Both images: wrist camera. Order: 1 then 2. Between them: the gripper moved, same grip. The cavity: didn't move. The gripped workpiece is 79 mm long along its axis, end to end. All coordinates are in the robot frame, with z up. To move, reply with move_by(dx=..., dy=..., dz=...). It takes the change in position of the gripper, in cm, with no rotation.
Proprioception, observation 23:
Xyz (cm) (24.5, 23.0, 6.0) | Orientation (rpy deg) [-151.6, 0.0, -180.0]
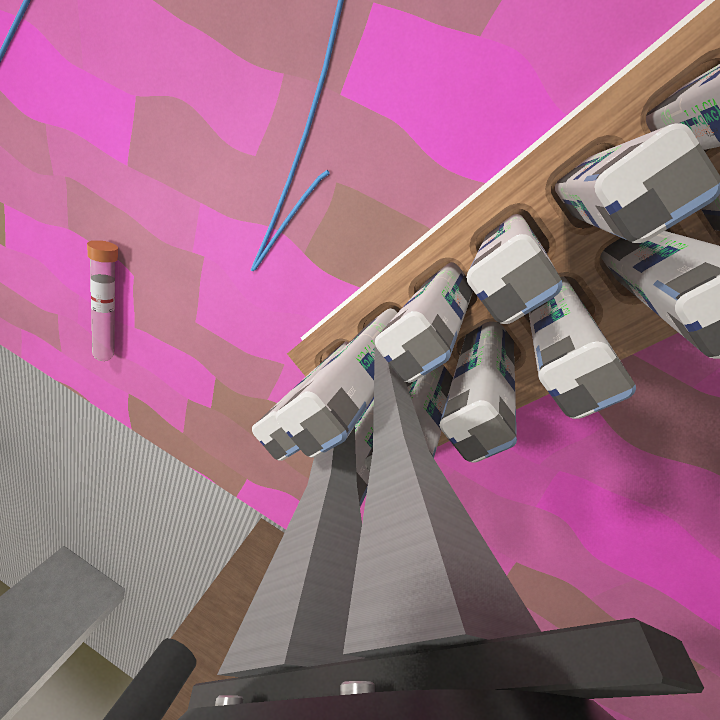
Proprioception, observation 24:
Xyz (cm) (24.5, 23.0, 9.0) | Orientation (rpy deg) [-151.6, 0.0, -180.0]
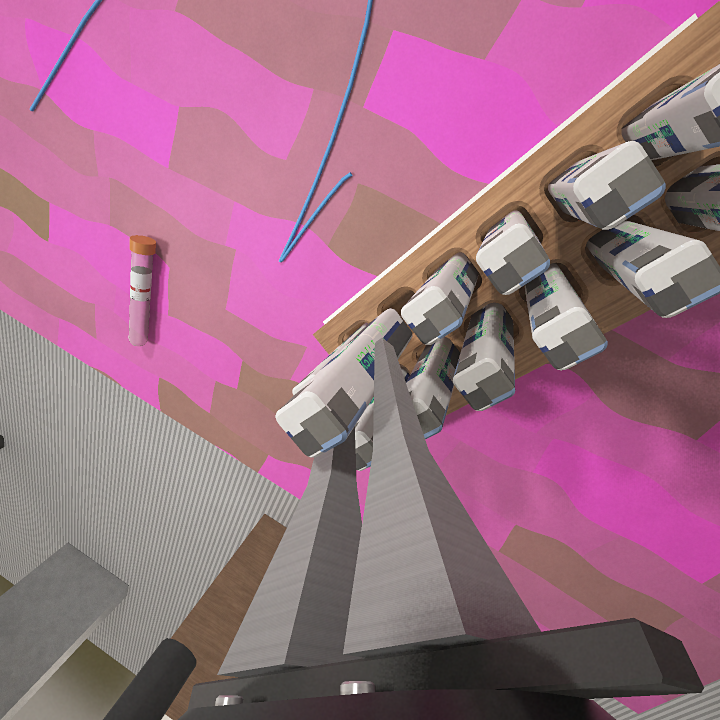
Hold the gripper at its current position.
move_by(dx=0.0, dy=0.0, dz=0.0)

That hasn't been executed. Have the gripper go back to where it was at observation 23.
move_by(dx=0.0, dy=0.0, dz=-3.0)
